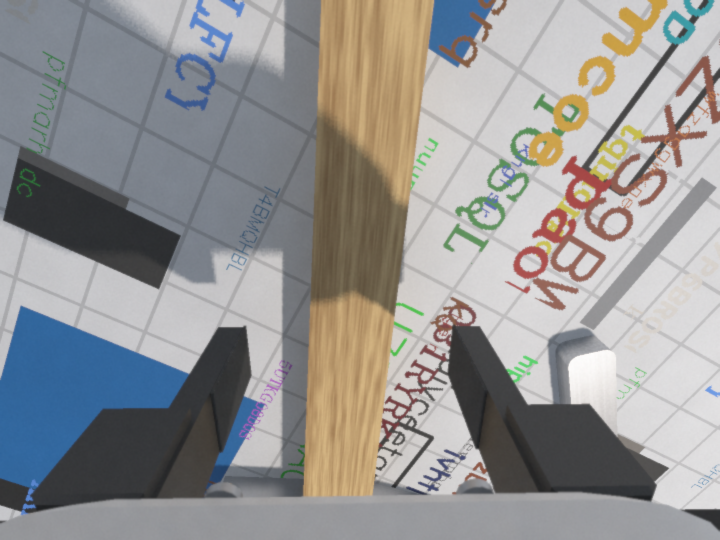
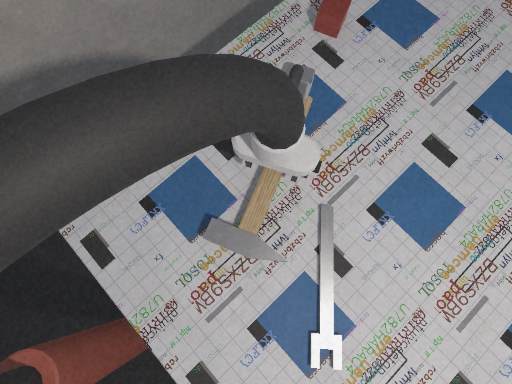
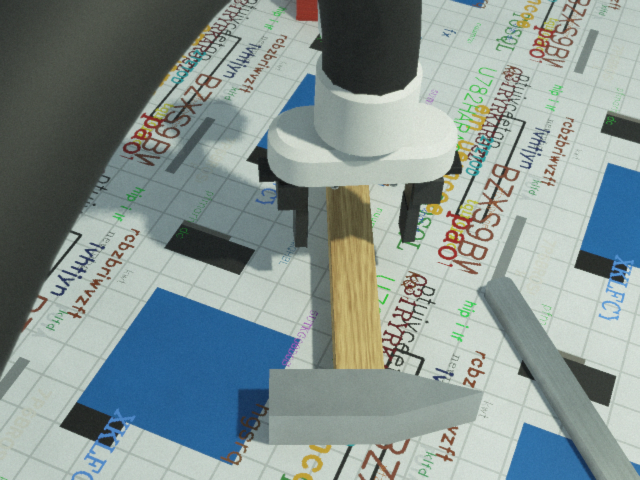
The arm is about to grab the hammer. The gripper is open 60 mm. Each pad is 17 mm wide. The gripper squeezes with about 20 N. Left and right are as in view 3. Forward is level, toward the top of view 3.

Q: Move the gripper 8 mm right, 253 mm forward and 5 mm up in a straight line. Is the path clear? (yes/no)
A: yes
